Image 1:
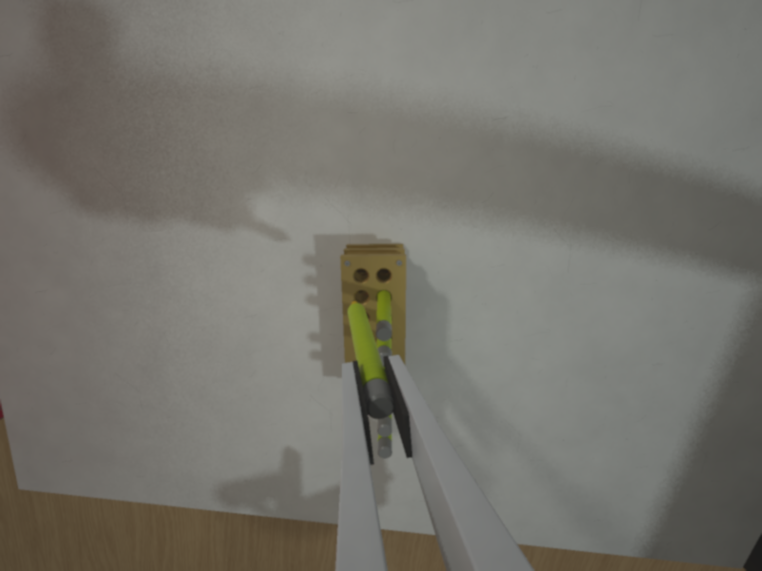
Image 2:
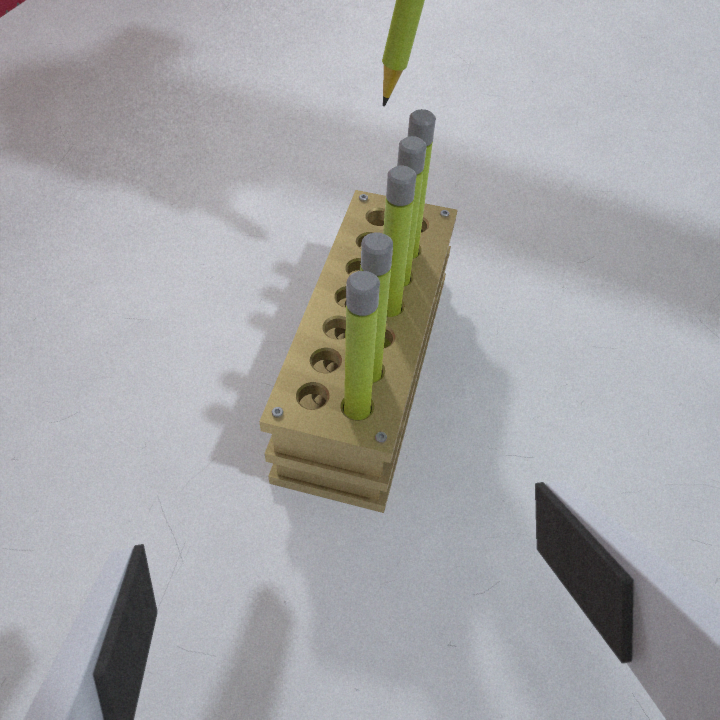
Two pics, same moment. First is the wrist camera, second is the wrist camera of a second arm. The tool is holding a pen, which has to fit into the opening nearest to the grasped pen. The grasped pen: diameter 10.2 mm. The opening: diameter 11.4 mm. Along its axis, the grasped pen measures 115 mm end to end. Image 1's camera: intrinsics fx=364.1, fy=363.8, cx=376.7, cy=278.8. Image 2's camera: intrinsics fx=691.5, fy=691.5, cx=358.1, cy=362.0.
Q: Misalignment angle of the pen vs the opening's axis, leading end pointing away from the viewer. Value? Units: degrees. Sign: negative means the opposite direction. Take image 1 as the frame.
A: 3
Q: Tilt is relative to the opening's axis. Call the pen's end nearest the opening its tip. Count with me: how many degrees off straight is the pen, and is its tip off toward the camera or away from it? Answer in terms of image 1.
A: 3 degrees, away from the camera.
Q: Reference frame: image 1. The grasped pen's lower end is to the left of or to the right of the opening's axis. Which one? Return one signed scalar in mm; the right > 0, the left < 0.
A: -1.2
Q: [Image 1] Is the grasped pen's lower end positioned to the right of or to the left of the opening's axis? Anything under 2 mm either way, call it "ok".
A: ok
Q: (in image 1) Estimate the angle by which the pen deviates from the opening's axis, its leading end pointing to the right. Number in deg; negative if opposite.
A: -9
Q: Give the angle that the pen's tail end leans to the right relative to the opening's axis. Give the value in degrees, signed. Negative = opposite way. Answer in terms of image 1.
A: 9
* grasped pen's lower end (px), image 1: (353, 300)
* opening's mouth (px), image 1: (361, 275)
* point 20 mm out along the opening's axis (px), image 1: (359, 283)
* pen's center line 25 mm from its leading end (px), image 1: (357, 314)
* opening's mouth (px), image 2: (379, 216)
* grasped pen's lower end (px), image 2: (383, 105)
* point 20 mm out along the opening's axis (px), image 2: (381, 183)
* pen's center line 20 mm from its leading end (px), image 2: (394, 61)
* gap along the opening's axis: 59.3 mm
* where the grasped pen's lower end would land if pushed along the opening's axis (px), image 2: (376, 215)
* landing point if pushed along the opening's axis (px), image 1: (359, 275)
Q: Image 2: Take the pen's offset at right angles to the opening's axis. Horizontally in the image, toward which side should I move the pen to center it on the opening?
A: The right.
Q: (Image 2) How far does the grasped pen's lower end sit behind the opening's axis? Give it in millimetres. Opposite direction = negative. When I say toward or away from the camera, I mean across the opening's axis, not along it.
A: 0.6
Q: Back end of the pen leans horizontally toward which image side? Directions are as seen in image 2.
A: Right
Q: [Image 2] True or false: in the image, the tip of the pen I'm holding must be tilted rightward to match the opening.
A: True
